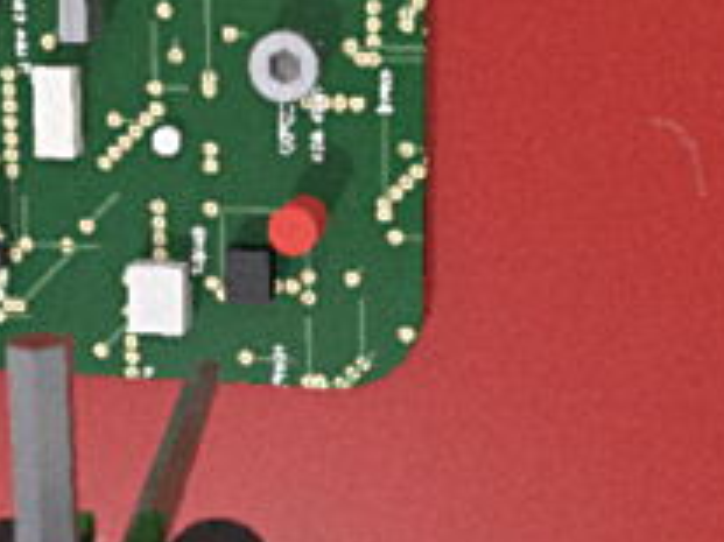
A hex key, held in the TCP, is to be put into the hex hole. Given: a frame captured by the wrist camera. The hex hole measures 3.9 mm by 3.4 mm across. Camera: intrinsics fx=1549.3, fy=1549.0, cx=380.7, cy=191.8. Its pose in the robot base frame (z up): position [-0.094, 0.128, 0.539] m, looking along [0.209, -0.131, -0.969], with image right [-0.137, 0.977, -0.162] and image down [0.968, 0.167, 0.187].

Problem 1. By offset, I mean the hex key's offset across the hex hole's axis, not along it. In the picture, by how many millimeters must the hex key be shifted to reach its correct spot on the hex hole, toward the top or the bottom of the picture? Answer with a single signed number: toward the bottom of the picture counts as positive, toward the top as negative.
-24.5 mm

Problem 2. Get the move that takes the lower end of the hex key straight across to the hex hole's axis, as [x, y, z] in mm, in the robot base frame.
[-24.2, -3.7, 0.0]

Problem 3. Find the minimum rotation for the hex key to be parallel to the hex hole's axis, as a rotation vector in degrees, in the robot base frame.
[9, 1, 0]

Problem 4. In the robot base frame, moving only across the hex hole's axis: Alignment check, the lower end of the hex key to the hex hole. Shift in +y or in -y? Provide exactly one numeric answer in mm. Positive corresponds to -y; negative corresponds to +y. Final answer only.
3.7

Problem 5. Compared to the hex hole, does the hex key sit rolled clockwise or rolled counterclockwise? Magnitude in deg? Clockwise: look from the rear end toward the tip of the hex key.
Can't tell exactly from this view: somewhere between 7.0 degrees clockwise and 22.0 degrees counterclockwise. I'd look again from closer, or from another side.

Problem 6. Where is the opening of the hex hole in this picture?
[283, 67]

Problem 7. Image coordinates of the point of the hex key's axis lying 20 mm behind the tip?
[178, 449]

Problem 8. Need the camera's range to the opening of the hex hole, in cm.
17.4 cm

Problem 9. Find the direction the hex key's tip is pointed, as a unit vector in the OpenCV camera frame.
[0.00, -0.20, 0.98]

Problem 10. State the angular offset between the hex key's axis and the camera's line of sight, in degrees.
19.2

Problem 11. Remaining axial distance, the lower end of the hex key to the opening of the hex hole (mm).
Hard to tell when looking along the axis: probably 21 to 40 mm. A look from the side would settle it.

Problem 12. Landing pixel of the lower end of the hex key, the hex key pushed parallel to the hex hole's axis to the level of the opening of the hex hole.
[288, 280]

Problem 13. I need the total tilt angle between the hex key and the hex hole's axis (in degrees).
9.3
